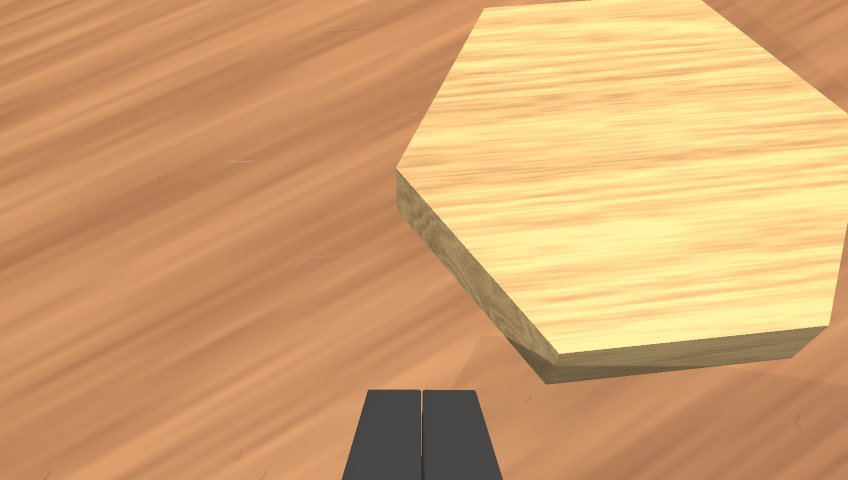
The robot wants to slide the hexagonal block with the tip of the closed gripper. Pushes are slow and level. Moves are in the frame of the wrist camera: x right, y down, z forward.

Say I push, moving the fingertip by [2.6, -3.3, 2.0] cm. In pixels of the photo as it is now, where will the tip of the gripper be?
[569, 237]

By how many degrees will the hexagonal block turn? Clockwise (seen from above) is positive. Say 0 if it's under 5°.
0
